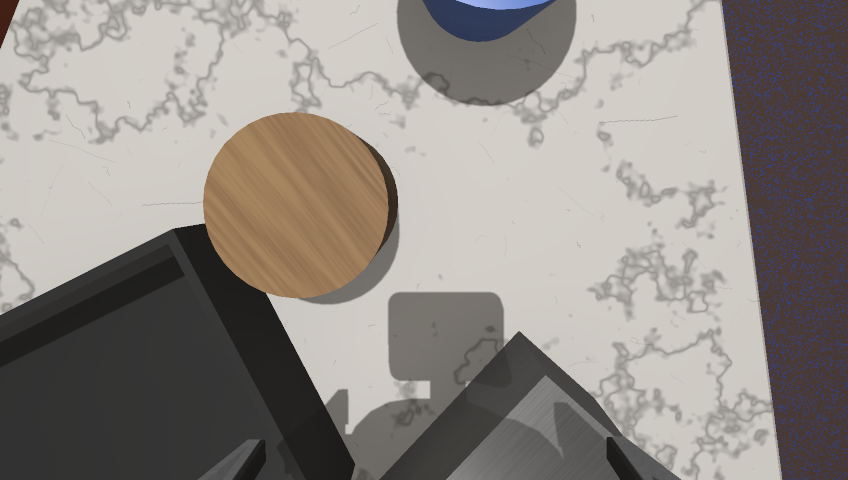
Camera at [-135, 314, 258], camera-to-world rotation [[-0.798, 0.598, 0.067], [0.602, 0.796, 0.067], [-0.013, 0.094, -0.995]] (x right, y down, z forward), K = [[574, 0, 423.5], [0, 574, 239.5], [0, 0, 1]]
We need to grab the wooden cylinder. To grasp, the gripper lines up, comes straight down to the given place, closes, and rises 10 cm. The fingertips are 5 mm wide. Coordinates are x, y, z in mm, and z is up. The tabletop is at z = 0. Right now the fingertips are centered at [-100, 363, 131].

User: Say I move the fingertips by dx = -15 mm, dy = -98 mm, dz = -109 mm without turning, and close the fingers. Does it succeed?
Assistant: No

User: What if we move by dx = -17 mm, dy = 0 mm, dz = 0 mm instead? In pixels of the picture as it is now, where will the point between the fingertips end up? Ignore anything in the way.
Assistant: [493, 406]
